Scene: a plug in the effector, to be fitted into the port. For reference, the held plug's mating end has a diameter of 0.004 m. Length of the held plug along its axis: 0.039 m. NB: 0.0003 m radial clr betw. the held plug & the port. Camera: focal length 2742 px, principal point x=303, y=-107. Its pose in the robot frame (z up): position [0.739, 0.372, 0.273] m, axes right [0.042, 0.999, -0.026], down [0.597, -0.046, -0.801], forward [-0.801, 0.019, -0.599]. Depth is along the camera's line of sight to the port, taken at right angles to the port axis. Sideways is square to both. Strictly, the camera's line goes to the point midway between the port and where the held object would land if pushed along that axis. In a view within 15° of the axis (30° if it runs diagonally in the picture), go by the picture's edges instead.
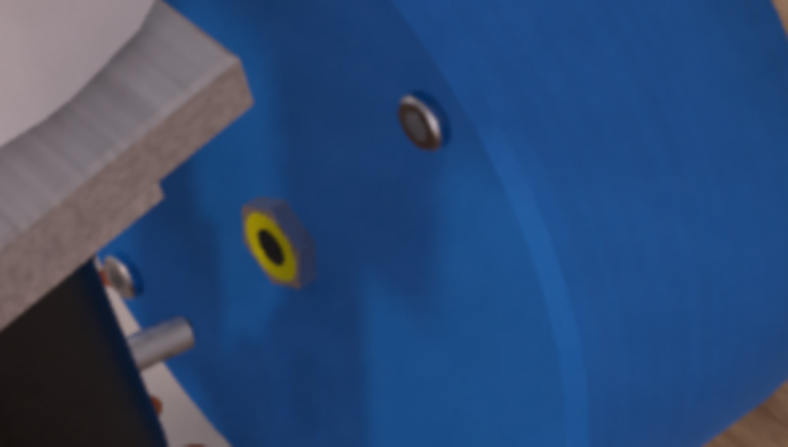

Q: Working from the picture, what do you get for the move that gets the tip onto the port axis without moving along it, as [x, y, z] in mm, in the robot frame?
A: [-0.9, -0.7, 3.0]

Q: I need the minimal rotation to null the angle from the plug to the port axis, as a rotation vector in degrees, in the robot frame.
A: [-1, -1, 9]

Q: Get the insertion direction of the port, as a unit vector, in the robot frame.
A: [-0.62, 0.79, 0.00]

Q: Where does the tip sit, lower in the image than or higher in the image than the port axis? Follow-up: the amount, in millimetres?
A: lower, 2.8 mm

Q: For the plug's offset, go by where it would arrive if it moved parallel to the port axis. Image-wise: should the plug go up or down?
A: Up

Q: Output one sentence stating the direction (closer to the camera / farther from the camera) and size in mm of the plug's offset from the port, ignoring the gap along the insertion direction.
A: The plug is 1.6 mm farther from the camera.

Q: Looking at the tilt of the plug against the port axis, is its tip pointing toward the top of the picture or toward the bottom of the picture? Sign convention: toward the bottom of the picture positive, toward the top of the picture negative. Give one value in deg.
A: 6

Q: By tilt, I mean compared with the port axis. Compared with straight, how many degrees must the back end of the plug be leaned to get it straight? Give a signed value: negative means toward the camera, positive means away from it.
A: -7°

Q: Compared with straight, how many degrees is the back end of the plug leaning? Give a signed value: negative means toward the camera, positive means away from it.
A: +7°
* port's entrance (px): x=271, y=247
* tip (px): x=189, y=327
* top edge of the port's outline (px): x=259, y=228
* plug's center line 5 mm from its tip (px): x=148, y=347
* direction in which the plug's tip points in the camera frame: [0.85, -0.35, 0.39]
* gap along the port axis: 12.2 mm
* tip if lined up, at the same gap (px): x=181, y=301
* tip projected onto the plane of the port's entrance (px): x=278, y=272
